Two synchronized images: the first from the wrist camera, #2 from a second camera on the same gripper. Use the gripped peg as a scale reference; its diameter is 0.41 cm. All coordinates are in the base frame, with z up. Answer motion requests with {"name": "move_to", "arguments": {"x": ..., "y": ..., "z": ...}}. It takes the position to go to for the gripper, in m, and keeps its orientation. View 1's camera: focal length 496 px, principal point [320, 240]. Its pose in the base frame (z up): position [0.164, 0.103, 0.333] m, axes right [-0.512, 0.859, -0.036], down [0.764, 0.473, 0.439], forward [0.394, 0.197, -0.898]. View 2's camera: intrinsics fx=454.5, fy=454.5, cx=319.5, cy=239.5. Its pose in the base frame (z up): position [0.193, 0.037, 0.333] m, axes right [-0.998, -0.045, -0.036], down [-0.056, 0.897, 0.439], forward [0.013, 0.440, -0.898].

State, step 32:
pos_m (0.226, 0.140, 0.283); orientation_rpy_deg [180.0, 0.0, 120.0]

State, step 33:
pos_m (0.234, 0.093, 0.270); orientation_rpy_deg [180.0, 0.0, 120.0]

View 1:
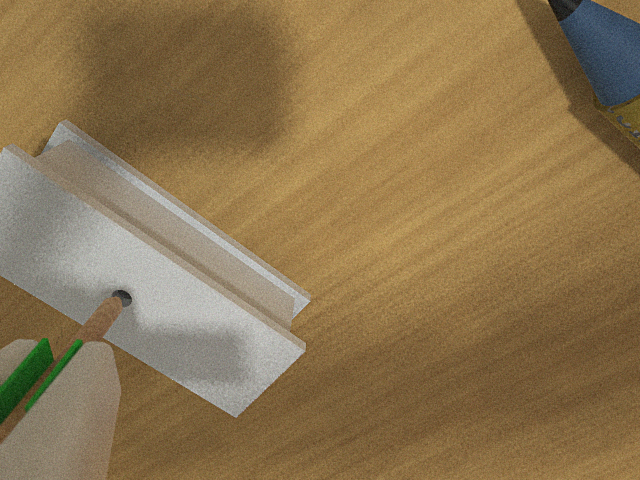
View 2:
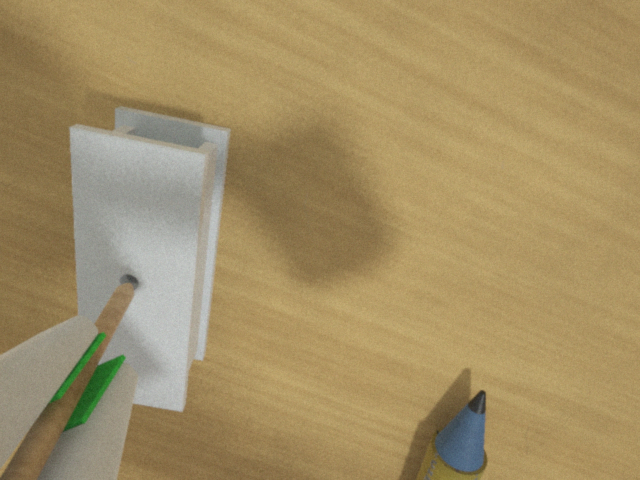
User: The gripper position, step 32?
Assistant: (0.226, 0.140, 0.283)
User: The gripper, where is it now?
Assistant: (0.234, 0.093, 0.270)
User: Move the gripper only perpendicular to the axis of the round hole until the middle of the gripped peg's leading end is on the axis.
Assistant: {"name": "move_to", "arguments": {"x": 0.235, "y": 0.093, "z": 0.270}}
